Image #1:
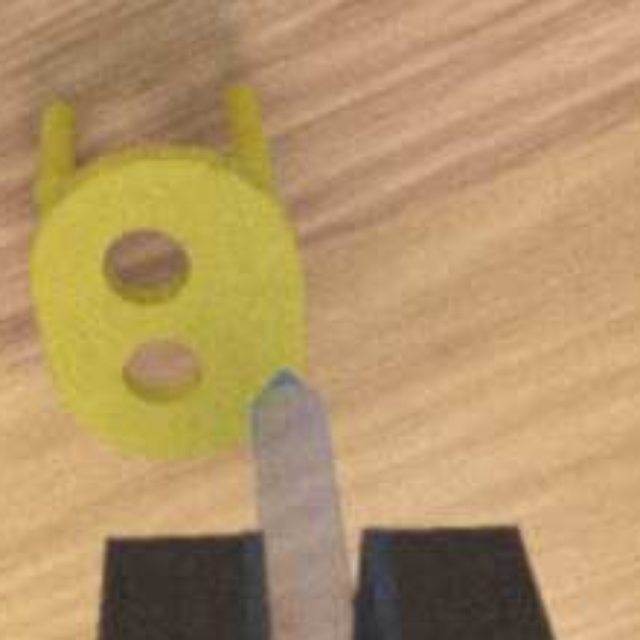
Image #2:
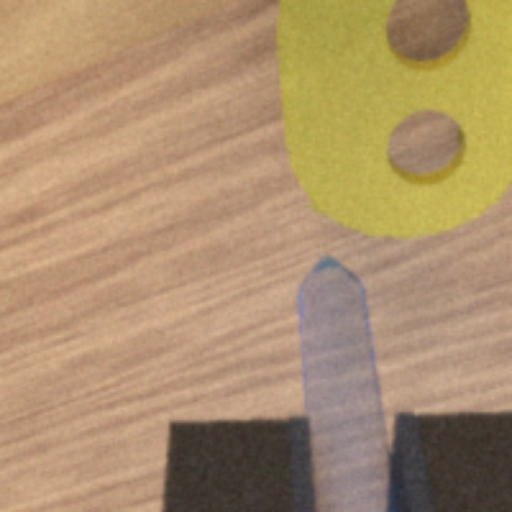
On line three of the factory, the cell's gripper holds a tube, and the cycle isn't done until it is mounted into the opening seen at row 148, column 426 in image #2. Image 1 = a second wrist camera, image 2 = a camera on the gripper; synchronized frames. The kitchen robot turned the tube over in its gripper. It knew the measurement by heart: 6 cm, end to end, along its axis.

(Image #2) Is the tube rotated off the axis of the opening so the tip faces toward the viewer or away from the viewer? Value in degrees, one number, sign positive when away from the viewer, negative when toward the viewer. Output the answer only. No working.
-4
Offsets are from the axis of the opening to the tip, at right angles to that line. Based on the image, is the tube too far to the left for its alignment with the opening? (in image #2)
Yes
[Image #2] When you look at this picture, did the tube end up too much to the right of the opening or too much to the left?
left
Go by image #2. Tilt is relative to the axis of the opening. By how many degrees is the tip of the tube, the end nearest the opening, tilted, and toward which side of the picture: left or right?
2° to the left
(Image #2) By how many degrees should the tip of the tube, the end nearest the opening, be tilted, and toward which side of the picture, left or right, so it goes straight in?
2° to the right
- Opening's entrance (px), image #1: (146, 268)
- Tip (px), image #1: (284, 377)
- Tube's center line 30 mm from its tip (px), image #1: (303, 553)
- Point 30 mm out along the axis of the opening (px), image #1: (151, 407)
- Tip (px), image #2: (327, 262)
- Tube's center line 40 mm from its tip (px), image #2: (352, 483)
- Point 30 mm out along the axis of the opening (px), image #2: (449, 245)
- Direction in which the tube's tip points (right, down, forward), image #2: [-0.05, -0.69, 0.72]
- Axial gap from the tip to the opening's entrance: 29 mm
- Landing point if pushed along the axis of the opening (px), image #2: (323, 166)
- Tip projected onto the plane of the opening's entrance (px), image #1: (260, 244)
